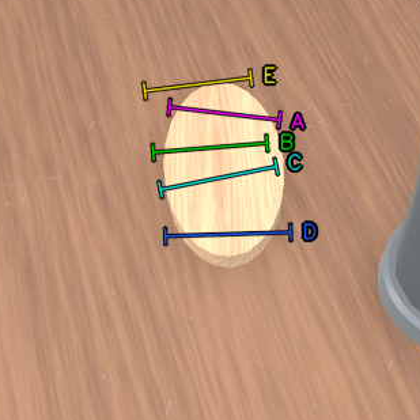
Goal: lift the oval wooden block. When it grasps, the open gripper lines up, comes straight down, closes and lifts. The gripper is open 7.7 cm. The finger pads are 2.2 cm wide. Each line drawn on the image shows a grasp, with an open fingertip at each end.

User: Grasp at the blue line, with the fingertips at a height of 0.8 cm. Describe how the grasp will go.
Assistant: It's held firmly, and lifts cleanly.
